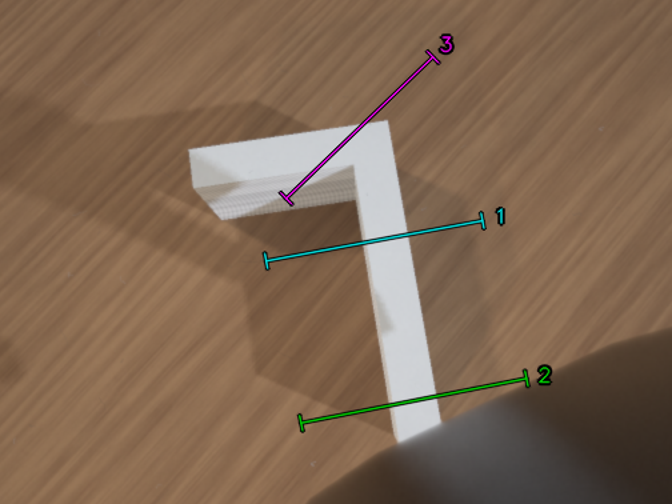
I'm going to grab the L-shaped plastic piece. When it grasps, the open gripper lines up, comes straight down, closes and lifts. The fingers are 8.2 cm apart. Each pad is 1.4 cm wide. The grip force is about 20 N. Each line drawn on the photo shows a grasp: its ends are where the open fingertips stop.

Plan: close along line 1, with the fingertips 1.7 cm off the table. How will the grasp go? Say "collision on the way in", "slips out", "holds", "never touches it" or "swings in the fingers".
holds
